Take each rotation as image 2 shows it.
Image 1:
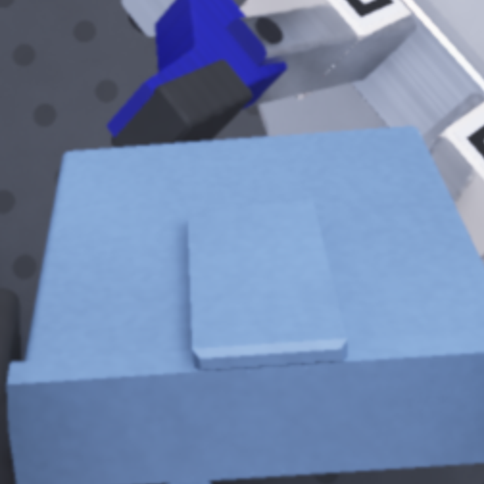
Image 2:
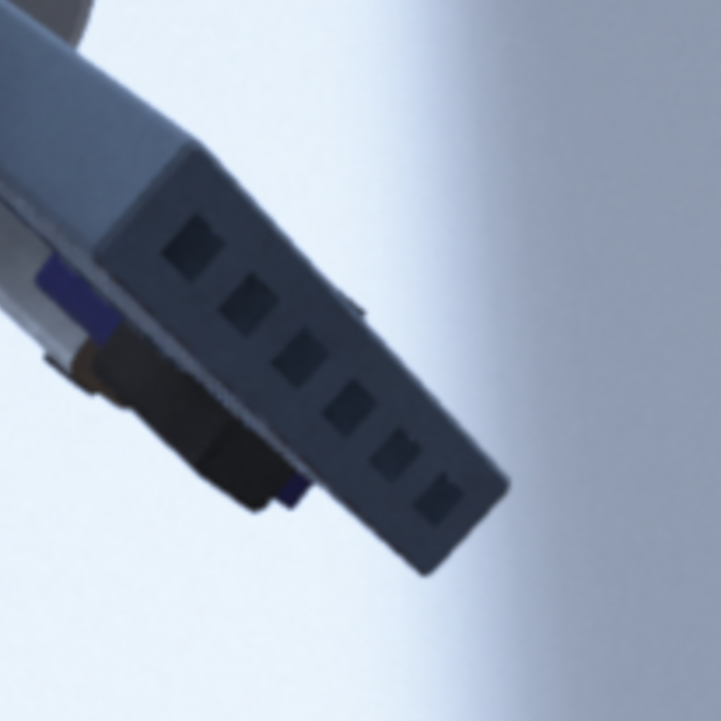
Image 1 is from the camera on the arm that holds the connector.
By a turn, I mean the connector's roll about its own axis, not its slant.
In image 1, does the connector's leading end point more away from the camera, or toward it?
away
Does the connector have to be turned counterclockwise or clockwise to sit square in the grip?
counterclockwise
